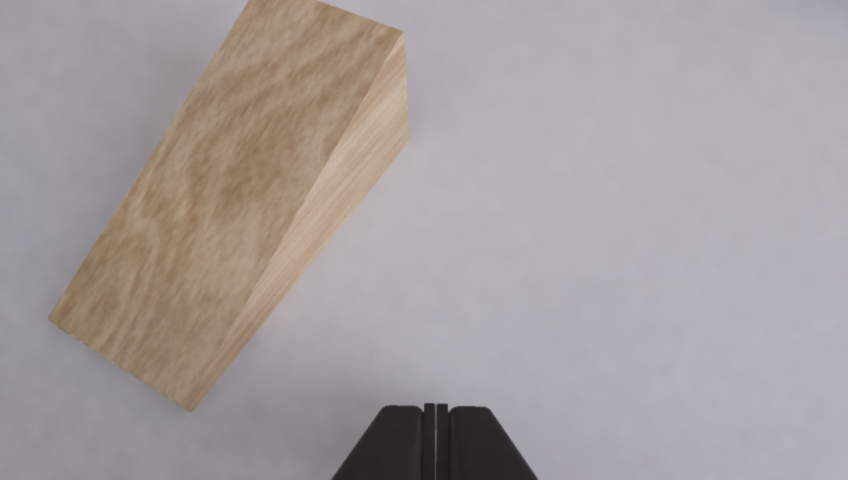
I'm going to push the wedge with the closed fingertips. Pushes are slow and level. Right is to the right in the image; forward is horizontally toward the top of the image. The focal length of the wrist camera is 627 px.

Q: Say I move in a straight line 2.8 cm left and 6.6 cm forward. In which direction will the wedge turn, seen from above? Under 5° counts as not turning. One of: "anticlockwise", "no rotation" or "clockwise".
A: anticlockwise
